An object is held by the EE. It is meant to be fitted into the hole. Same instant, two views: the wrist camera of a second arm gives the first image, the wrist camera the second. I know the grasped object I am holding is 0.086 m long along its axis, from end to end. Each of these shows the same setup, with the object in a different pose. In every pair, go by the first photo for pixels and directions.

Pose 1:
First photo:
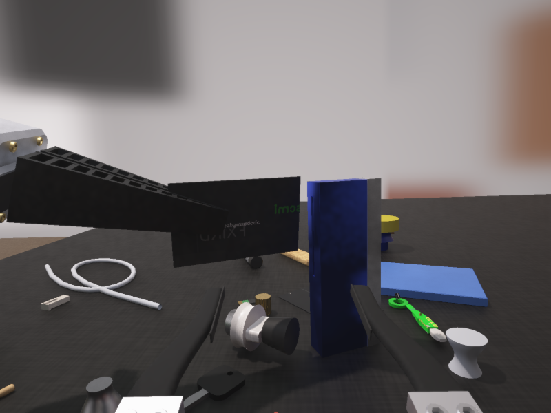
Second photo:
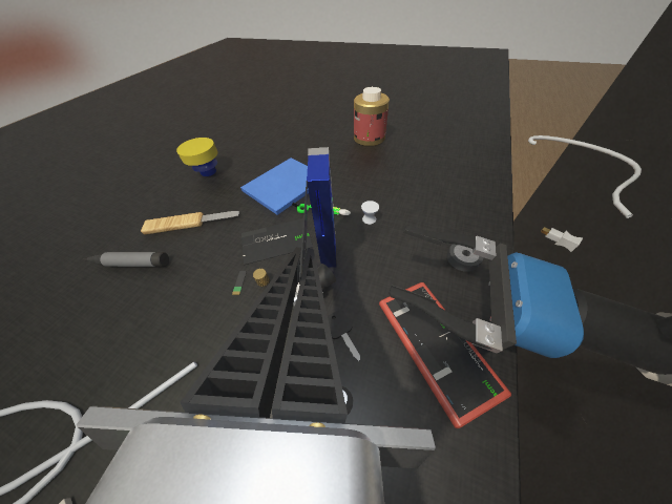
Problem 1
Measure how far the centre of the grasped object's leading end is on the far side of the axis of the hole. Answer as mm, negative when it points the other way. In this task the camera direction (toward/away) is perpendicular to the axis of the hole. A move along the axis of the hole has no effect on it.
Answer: 6.9

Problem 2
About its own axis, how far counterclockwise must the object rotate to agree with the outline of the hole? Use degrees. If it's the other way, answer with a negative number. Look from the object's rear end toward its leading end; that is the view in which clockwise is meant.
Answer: 8.5

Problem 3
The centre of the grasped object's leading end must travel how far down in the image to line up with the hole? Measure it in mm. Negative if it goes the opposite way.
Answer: 16.3

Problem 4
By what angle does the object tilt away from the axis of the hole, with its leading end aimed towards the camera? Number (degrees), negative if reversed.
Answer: 0.0

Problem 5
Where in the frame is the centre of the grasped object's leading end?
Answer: [299, 214]

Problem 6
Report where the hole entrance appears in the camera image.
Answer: [312, 236]

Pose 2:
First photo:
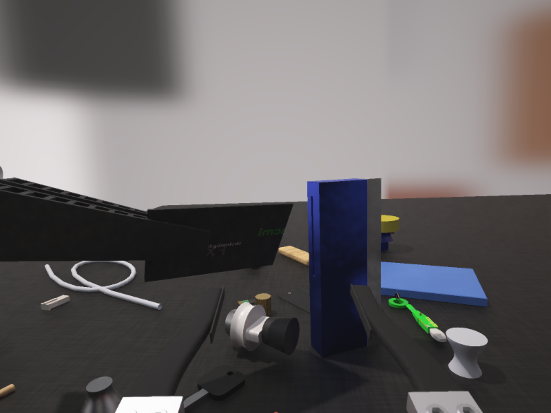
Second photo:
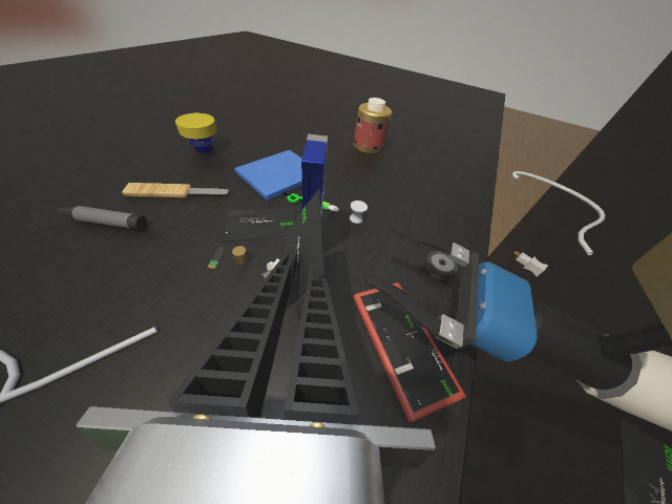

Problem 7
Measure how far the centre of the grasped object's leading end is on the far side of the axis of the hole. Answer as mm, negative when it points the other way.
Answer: 3.7

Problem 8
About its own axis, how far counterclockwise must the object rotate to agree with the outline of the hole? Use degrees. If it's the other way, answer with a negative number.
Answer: 30.7

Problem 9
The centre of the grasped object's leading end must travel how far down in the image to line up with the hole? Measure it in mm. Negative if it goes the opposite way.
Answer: 3.0

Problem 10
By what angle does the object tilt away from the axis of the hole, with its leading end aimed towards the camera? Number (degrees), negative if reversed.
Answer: -7.2

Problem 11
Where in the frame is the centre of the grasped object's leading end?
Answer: [282, 236]

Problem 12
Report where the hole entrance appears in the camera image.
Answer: [312, 236]

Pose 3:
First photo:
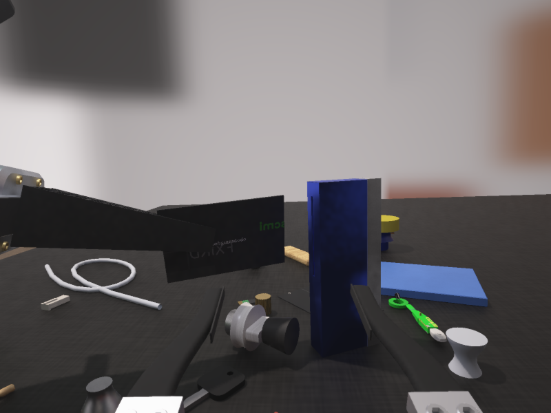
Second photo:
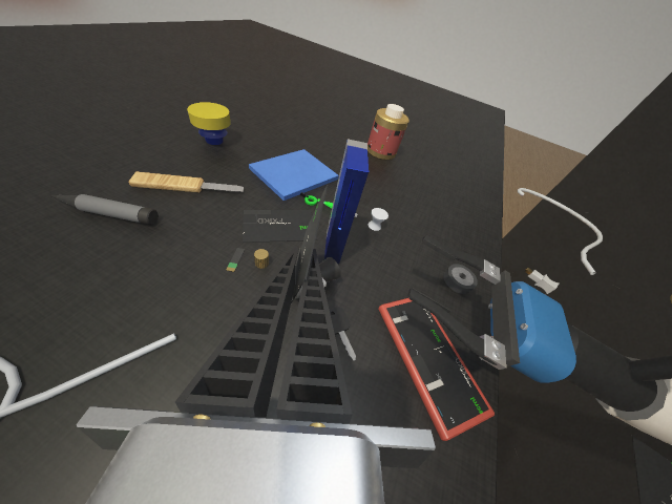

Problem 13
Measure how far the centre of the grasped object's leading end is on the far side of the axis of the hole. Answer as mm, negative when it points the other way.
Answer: 24.3

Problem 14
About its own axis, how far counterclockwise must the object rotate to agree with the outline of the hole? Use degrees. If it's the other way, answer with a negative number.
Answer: 11.8

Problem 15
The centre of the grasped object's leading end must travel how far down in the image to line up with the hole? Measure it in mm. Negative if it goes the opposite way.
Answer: 7.3

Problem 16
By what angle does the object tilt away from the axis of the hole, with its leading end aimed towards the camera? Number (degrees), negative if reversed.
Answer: 4.3

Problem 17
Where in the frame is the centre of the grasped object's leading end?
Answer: [284, 229]

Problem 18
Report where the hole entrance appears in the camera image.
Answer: [312, 236]

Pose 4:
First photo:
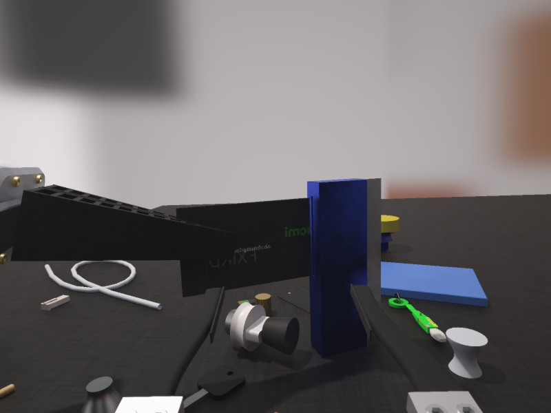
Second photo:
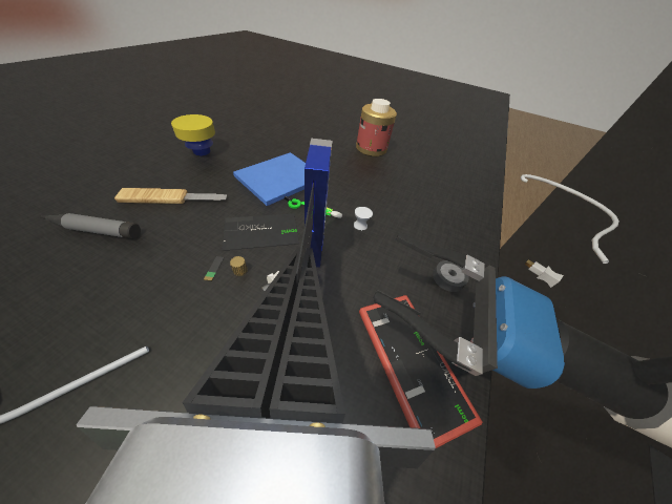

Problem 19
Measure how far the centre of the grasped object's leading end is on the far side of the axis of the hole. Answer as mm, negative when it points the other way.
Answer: 0.0

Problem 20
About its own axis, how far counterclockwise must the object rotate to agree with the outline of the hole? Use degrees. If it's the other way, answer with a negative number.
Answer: 0.0

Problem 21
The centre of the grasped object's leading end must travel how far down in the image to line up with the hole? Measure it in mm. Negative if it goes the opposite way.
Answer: 0.0

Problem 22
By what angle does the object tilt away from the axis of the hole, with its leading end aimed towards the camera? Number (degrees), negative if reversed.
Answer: 0.0

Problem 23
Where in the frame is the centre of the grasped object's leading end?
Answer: [310, 237]

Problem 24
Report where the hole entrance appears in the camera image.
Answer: [312, 236]

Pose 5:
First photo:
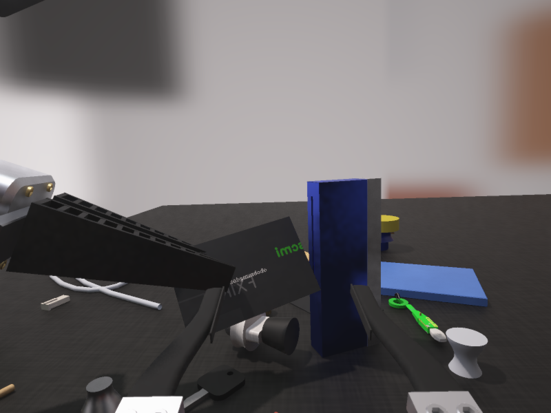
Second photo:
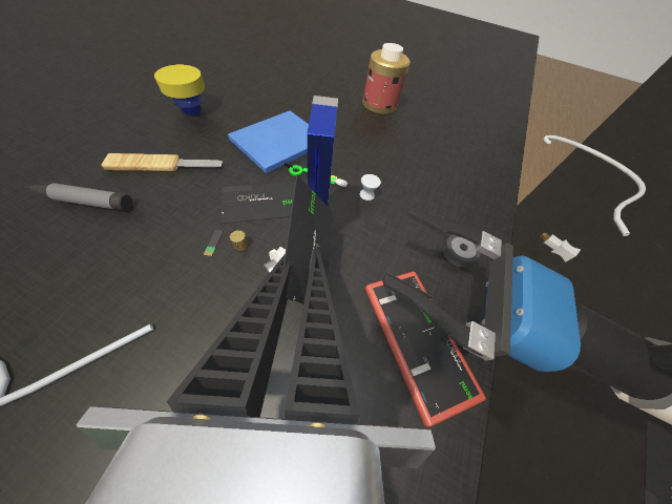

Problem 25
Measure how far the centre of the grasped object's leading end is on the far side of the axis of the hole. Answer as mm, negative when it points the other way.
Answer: 1.7

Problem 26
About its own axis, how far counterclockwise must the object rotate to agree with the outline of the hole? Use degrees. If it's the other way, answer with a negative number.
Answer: -31.1

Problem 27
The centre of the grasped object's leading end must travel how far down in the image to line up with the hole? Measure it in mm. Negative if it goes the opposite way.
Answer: -9.3

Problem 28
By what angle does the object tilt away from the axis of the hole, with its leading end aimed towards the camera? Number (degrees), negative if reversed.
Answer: 2.4

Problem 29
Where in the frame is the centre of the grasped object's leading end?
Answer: [304, 251]

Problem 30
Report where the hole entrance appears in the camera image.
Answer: [312, 236]

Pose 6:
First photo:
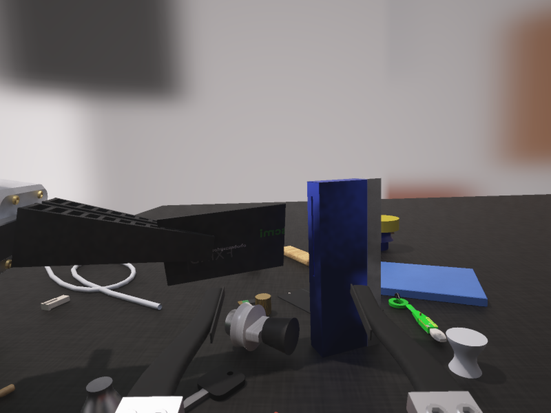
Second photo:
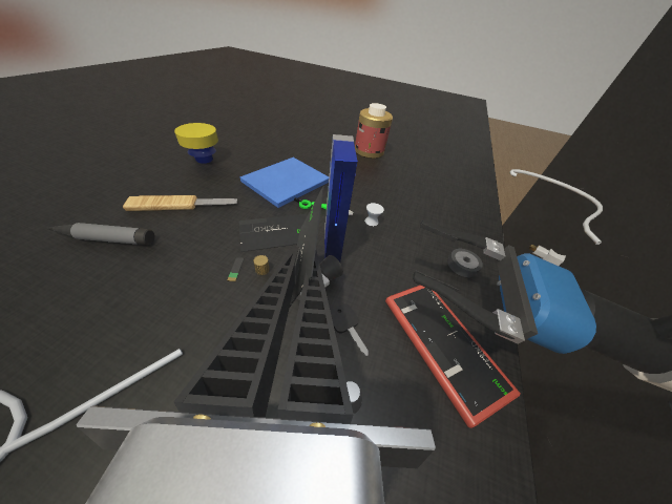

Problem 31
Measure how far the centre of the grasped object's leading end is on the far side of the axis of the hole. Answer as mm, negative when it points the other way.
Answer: 24.2

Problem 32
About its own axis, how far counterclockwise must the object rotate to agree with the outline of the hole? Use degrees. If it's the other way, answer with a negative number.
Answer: 20.1

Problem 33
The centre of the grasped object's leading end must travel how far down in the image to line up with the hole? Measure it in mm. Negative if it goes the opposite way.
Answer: 3.0

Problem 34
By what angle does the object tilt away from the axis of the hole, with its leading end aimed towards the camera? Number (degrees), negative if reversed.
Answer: 5.1

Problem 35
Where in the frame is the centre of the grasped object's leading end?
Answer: [284, 236]

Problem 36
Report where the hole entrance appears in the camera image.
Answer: [312, 236]
